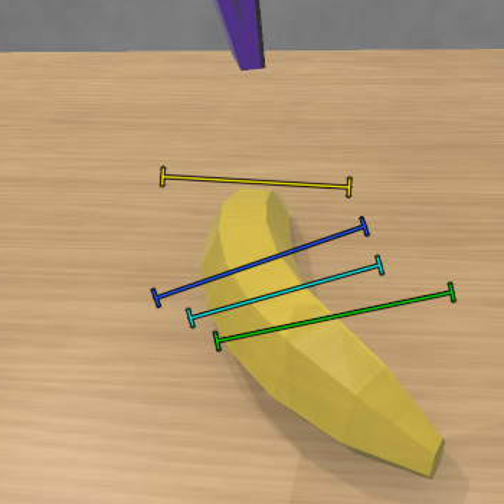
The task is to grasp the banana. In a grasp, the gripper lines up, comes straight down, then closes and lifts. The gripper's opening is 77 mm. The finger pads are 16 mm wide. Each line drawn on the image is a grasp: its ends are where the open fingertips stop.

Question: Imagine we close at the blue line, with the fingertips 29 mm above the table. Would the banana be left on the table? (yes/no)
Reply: yes
